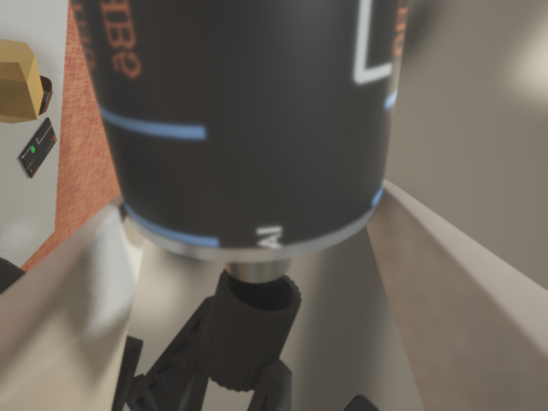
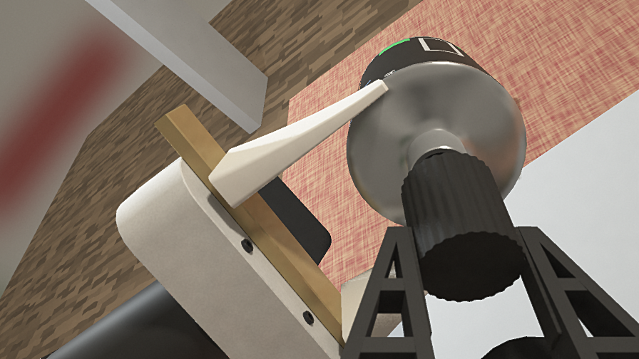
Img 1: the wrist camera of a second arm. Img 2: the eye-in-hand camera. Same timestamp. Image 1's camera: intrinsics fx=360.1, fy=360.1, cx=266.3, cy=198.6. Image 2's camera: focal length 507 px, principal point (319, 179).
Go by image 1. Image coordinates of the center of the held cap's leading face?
(261, 286)
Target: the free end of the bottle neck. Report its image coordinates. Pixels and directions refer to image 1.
(258, 260)
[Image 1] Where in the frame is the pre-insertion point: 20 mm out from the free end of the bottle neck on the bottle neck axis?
(260, 309)
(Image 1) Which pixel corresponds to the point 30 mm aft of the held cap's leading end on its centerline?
(237, 356)
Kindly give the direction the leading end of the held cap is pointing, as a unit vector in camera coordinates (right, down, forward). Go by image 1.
[0.28, -0.89, -0.37]
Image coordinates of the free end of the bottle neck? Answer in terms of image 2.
(441, 177)
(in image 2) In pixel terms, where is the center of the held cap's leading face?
(446, 188)
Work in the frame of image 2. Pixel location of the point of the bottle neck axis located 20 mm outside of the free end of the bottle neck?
(449, 203)
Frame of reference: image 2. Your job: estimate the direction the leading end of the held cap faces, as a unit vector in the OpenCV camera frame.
[0.00, -0.64, 0.77]
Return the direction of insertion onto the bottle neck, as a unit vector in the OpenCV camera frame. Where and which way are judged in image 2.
[0.12, -0.36, 0.92]
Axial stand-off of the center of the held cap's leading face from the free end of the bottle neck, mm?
11 mm
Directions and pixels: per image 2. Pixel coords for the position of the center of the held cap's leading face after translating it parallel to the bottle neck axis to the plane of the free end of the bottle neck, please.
(442, 175)
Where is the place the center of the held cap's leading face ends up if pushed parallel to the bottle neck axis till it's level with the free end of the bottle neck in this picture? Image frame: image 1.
(259, 259)
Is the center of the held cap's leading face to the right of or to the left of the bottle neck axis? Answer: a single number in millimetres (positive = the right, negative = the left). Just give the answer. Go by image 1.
0
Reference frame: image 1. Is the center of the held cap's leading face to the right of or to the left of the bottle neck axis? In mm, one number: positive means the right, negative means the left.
0
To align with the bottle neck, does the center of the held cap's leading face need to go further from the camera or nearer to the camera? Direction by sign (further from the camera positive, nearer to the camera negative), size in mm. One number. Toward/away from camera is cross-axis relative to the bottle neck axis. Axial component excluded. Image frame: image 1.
-1
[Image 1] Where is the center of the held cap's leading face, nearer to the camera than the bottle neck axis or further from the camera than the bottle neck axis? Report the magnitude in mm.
Further, 1 mm
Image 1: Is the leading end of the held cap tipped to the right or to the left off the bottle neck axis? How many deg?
Right, 18°
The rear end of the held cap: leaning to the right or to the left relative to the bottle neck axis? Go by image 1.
Left
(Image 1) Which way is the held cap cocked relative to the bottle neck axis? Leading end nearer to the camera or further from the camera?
Further
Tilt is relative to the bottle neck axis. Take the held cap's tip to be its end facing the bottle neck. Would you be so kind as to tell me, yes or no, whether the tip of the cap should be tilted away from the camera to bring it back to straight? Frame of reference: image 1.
No
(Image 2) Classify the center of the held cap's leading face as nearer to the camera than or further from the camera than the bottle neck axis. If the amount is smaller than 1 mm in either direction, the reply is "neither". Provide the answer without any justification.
neither
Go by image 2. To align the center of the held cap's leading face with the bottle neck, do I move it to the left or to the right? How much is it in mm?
0 mm
